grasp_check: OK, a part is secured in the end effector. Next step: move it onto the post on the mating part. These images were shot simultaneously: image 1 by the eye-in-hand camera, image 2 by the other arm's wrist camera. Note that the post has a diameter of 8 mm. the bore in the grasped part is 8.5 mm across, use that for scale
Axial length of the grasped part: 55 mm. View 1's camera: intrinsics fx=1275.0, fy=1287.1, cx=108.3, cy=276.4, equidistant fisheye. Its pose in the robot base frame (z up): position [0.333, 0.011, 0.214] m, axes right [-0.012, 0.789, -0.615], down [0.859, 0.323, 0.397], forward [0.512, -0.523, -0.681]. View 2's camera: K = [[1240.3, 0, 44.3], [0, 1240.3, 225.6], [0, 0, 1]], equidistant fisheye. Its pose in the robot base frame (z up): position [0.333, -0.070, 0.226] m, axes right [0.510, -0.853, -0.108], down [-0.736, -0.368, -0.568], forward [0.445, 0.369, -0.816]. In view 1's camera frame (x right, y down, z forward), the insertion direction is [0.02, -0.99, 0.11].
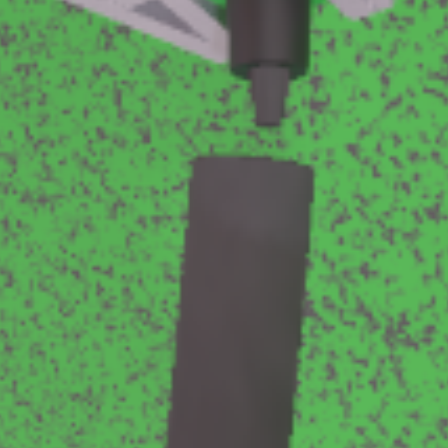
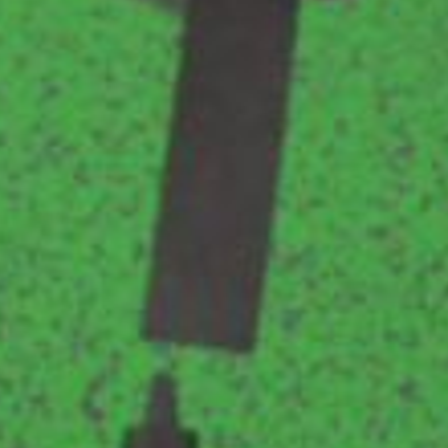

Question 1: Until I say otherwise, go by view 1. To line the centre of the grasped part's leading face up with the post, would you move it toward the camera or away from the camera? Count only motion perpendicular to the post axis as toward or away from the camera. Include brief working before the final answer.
View 1: leading end at (253, 163), post at (269, 126)
View 2: leading end at (196, 347), post at (163, 375)
Let g be the gap along the axis, d the offset away from view 1's camera, and s the offset to the right in view 1
s ≈ -1.4 mm
In view 1 it looks 3.4 mm out along the axis: 0.97 g + 0.23 d = 3.4
In view 2 it looks 3.1 mm across the axis (right is positive): 0.64 d - 0.77 s = 3.1
Solving: g = 2.8 mm, d = 3.2 mm
Answer: Toward

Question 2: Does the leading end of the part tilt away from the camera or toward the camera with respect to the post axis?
Toward

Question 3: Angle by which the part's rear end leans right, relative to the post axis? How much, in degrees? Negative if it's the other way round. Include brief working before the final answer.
Leading end at (253, 163)
20 mm back along its center line: (234, 382)
If it were straight, that would be at (251, 383)
The difference has a component of 17.7 px left
At about 10.99 px/mm, that's 17.7 / 10.99 = 1.6 mm
Its rear end leans asin(1.6 / 20) = 5° that way, so its leading end points right
Answer: -5
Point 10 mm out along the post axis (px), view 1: (269, 237)
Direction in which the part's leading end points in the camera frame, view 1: [0.09, -1.00, 0.03]
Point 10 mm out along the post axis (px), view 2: (167, 270)
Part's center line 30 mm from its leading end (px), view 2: (238, 43)
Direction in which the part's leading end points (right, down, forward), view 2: [-0.15, 0.98, -0.08]
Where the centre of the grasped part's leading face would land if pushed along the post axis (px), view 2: (195, 376)
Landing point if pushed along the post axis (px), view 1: (253, 133)

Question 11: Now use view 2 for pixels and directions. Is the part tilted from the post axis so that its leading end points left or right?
Left
